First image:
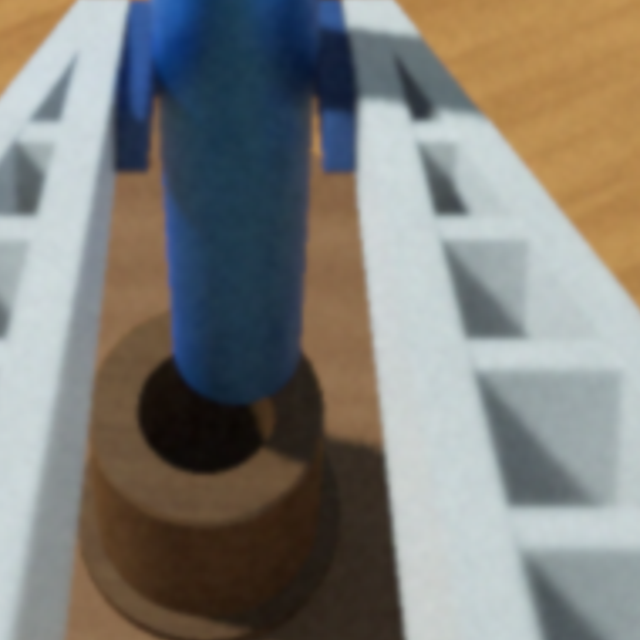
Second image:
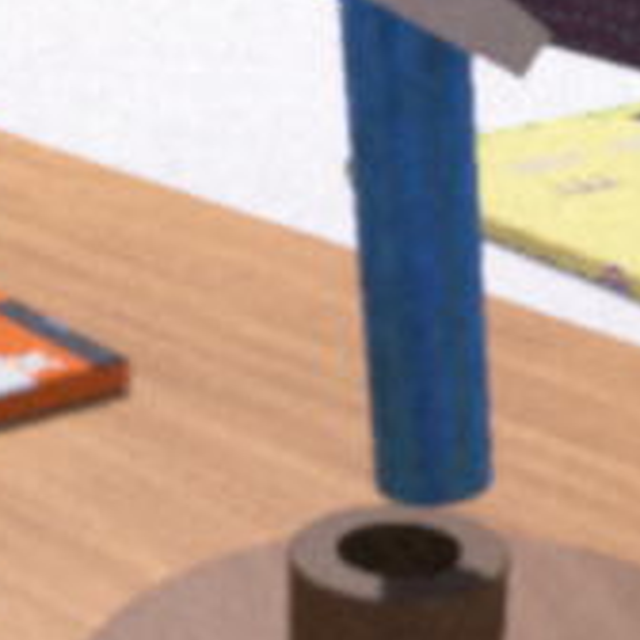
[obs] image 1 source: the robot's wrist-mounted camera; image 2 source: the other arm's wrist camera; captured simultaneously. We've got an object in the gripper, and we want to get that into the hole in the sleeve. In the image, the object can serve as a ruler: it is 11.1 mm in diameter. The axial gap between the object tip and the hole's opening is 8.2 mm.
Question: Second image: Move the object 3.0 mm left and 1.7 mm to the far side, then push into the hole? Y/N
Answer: No. Tilt the object's top 5.4 degrees right and 2.0 degrees to the far side, pivoting on its tip. Then make that move, and guide it straight in.
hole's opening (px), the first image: (205, 409)
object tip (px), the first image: (237, 341)
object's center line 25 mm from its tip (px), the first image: (236, 211)
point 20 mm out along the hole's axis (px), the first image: (203, 293)
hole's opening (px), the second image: (399, 549)
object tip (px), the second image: (434, 479)
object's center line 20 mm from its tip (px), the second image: (421, 276)
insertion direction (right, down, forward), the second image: [-0.04, 0.89, 0.45]
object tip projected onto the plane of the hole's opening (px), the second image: (431, 558)
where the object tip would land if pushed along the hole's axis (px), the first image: (237, 386)
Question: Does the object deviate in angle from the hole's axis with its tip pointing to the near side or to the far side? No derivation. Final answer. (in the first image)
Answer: far side
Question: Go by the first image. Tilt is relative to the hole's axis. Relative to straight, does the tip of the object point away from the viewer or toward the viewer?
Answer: away
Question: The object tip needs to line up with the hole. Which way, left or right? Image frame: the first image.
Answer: left
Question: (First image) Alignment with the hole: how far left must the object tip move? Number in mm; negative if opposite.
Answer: 2.8
